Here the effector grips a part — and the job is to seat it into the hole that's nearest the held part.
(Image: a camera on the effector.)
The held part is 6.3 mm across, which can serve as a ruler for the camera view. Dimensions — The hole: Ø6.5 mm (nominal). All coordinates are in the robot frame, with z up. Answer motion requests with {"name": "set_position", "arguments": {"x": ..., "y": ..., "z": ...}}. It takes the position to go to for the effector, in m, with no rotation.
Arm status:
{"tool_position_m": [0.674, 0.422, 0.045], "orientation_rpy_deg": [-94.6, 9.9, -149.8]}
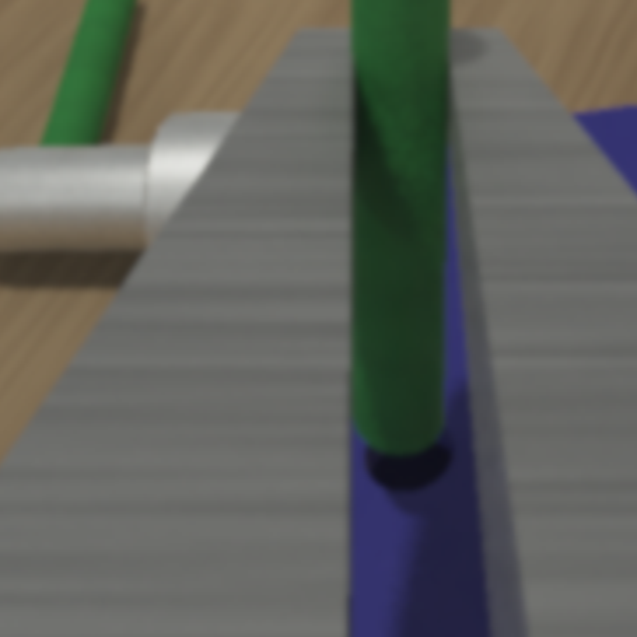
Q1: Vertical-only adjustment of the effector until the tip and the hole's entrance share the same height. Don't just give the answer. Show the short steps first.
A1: Now at [0.674, 0.422, 0.045]
Move by [0.000, 0.000, -0.006]
x: 0.674 + 0.000 = 0.674
y: 0.422 + 0.000 = 0.422
z: 0.045 - 0.006 = 0.039
Answer: {"name": "set_position", "arguments": {"x": 0.674, "y": 0.422, "z": 0.039}}
